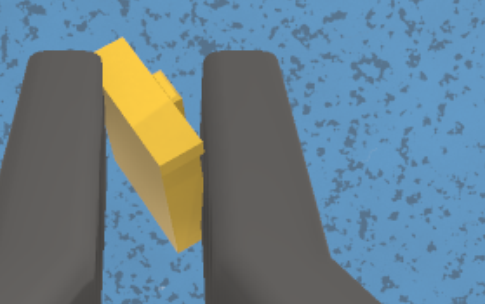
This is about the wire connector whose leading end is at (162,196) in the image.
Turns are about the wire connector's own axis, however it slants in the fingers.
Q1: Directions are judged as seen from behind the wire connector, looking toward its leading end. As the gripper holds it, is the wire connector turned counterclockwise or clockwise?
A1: counterclockwise
